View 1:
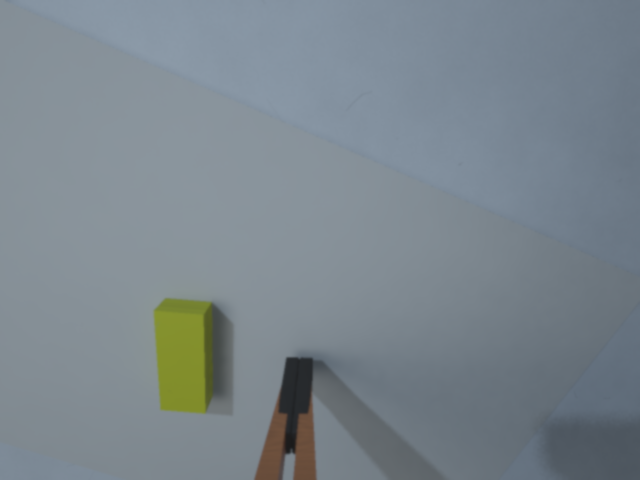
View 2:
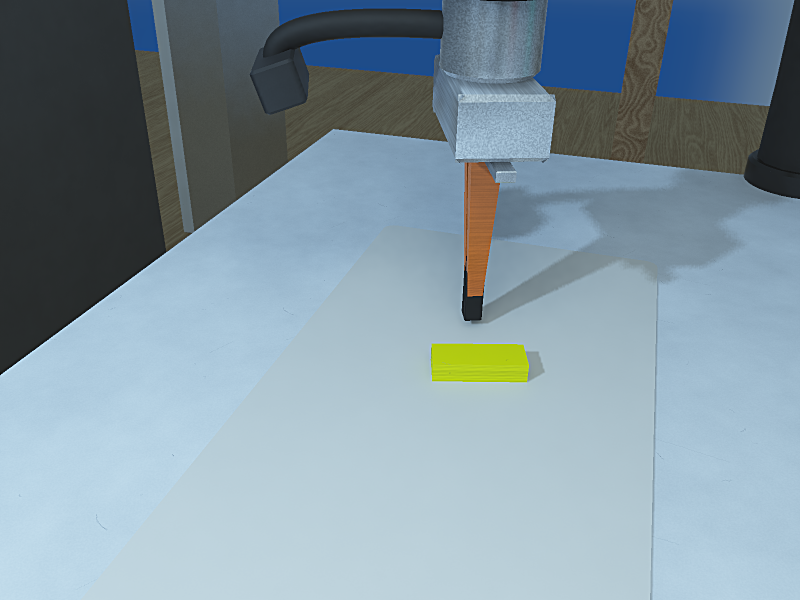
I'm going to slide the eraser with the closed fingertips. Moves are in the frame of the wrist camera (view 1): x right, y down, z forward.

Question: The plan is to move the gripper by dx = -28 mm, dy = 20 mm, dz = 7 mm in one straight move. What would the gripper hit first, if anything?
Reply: Nothing

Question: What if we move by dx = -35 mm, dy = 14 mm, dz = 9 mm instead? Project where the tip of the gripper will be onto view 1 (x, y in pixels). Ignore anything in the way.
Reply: (230, 387)

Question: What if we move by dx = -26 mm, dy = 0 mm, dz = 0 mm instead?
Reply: (243, 366)
